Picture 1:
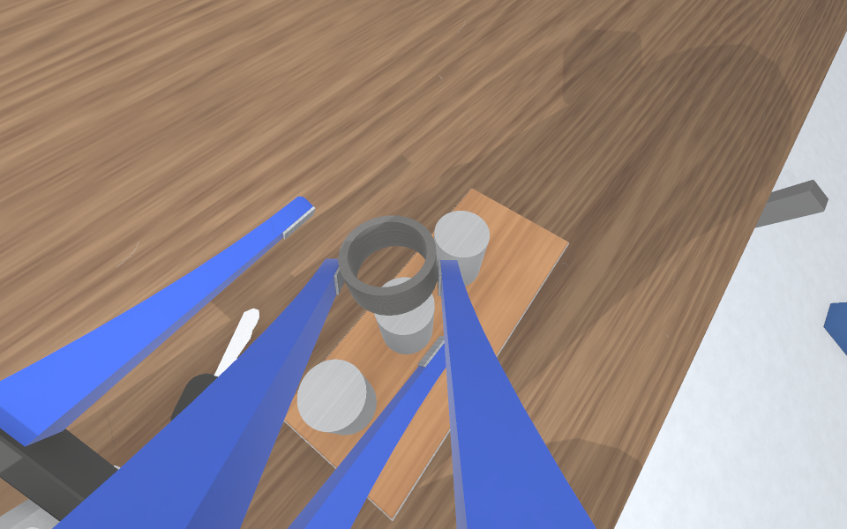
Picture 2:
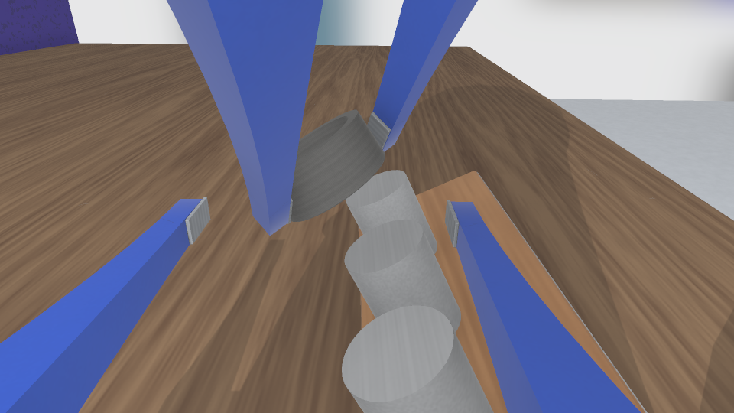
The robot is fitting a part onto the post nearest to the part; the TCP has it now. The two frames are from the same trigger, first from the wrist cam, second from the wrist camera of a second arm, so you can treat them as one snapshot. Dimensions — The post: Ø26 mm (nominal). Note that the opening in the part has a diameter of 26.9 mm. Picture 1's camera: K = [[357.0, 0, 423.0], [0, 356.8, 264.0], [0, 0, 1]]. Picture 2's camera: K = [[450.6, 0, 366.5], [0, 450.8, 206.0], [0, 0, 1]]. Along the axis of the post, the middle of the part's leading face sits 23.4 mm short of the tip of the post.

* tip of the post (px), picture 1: [404, 304]
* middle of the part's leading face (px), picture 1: [393, 275]
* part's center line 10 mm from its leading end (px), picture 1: [388, 259]
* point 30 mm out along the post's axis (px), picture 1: [400, 274]
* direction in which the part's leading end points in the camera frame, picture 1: [0.07, 0.56, 0.83]
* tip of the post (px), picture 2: [382, 244]
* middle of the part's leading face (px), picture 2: [336, 185]
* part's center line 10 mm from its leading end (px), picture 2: [316, 156]
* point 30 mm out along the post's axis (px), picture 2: [339, 160]
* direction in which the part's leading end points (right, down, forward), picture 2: [0.53, 0.78, 0.33]
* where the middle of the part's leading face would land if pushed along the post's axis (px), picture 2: [370, 249]
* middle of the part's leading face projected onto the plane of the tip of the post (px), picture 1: [397, 298]
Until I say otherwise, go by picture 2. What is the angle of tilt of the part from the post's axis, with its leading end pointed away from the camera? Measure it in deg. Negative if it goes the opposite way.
-4.3
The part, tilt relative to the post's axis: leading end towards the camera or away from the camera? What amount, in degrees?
4.3 deg towards
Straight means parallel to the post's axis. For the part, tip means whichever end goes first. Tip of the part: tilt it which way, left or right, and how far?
6.8° to the left
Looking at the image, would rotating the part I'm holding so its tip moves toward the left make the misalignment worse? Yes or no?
No
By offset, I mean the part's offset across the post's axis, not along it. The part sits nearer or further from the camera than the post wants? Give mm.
Further, 1 mm.
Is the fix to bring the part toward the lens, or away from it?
Toward the lens, 1 mm.
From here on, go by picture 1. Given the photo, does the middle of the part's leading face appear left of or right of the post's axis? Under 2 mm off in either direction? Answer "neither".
left
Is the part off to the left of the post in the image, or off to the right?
It's off to the left.
